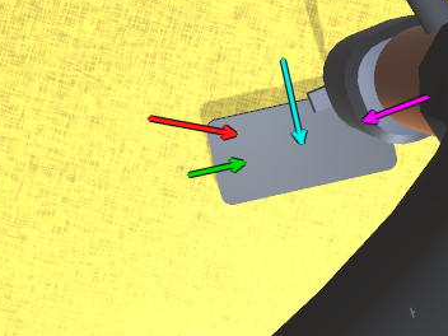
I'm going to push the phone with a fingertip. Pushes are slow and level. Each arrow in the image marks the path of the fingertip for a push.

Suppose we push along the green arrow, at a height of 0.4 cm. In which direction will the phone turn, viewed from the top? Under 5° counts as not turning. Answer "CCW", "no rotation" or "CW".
no rotation
